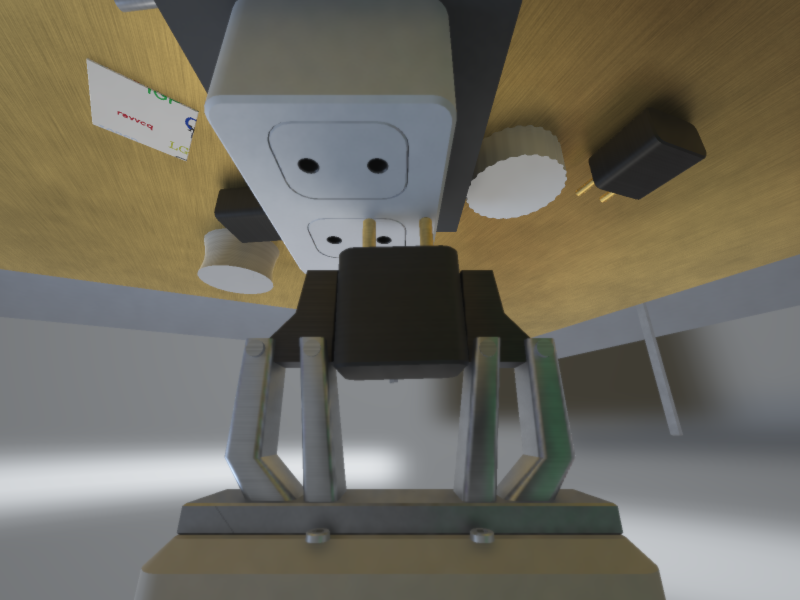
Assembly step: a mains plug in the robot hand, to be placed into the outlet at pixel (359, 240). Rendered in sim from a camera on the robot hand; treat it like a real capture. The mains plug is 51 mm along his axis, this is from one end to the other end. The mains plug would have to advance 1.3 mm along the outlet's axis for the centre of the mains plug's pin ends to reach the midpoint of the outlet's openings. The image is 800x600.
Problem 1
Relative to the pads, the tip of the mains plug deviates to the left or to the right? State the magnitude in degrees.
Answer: Left, 1.4°
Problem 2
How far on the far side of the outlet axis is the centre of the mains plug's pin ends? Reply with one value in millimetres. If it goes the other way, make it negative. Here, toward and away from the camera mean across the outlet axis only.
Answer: -16
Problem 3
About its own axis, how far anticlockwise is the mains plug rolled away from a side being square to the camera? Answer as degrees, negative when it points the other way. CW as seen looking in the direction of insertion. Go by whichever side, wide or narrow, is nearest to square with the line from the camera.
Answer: -0.5
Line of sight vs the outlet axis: 58.9°
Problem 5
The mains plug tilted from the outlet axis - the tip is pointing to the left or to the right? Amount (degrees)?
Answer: Left, 1.3°
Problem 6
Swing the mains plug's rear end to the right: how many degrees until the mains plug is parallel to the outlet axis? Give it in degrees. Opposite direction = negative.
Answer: -1.3
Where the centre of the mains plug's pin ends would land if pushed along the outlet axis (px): [397, 217]
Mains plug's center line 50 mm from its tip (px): [401, 367]
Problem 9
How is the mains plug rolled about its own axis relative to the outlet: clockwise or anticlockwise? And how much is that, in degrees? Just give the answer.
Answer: 0.0°
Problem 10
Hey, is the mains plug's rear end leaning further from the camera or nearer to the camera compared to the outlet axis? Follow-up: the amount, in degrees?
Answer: Nearer, 1.5°
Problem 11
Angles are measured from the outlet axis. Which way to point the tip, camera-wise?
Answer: Toward the camera.
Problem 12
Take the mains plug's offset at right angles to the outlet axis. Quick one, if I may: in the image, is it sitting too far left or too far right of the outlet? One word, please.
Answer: right
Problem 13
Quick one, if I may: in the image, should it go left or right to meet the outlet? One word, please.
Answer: left
